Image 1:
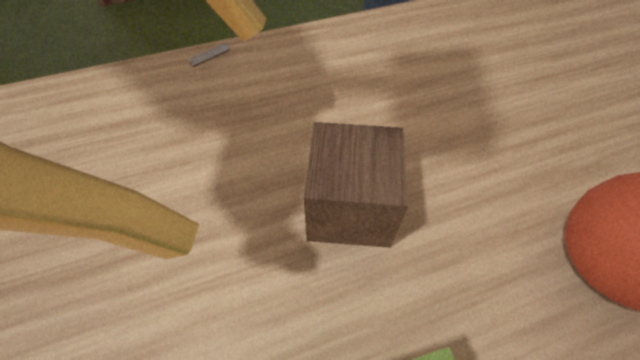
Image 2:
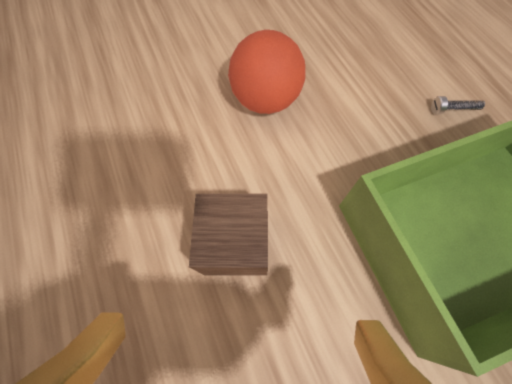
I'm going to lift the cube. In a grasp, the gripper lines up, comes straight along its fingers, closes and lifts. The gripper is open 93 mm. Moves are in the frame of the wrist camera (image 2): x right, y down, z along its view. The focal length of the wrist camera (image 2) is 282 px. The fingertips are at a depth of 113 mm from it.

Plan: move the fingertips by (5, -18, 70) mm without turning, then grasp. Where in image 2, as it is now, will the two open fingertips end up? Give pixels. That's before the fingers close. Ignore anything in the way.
(182, 247) and (325, 251)

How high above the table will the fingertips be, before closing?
22 mm

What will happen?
It's held firmly, and lifts cleanly.
